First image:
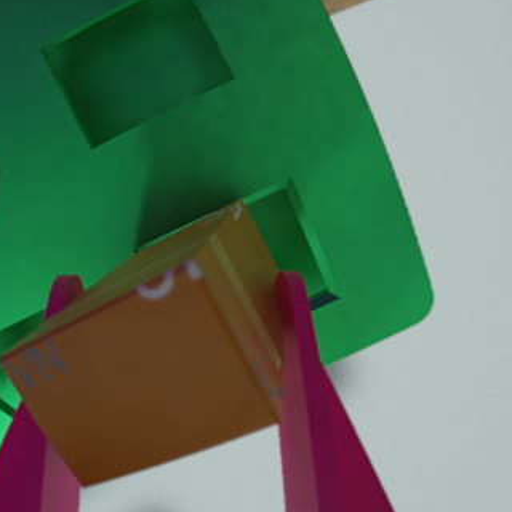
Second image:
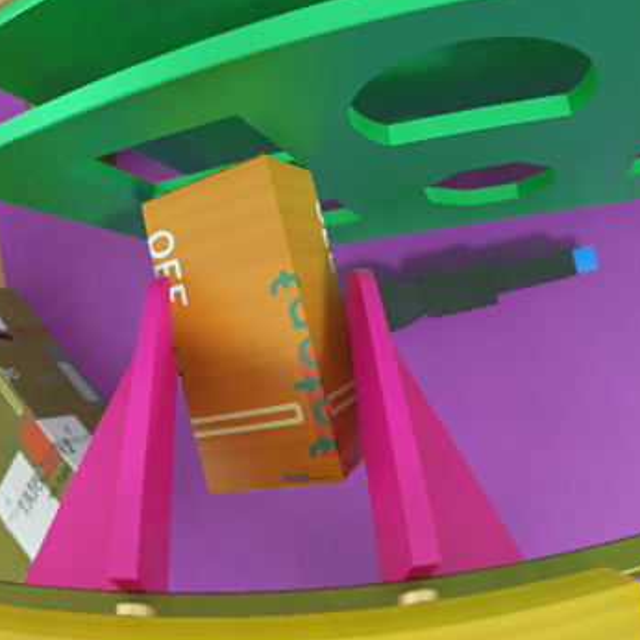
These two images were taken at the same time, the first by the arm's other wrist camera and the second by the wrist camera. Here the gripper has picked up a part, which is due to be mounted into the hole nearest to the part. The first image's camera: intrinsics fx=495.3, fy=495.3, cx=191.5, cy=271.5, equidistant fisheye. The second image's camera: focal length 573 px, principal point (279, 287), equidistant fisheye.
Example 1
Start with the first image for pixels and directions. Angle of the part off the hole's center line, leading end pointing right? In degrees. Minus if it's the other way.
8

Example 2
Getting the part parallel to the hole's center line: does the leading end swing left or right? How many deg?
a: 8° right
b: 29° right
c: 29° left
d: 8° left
d

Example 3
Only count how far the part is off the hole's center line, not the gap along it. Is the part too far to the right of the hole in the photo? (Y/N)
N

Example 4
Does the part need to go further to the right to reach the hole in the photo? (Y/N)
Y

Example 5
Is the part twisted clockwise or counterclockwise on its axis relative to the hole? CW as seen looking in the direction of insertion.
counterclockwise

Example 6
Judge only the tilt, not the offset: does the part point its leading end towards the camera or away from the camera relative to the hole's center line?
away

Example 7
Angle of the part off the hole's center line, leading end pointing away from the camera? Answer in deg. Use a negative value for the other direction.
5

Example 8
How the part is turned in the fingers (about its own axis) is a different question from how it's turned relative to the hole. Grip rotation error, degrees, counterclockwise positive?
+28°

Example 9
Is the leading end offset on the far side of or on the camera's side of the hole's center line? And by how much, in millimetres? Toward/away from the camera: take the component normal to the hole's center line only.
camera's side, 4 mm

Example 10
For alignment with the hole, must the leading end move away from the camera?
yes
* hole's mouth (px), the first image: (240, 274)
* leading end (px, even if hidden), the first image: (207, 268)
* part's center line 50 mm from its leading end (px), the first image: (151, 357)
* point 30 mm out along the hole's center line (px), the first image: (251, 327)
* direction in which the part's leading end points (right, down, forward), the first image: [0.18, -0.25, 0.95]
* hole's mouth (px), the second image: (186, 168)
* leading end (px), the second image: (226, 184)
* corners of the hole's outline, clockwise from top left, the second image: (72, 171), (232, 121), (296, 168), (154, 201)
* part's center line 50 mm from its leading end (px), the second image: (283, 422)
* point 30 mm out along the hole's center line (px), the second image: (194, 314)
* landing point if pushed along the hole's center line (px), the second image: (226, 169)
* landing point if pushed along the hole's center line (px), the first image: (207, 263)

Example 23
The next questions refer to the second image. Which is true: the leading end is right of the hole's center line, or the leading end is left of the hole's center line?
right

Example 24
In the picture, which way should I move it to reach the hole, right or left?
left

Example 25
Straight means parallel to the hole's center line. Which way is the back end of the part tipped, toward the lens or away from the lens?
Away from the lens

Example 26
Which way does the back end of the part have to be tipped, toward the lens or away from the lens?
Toward the lens
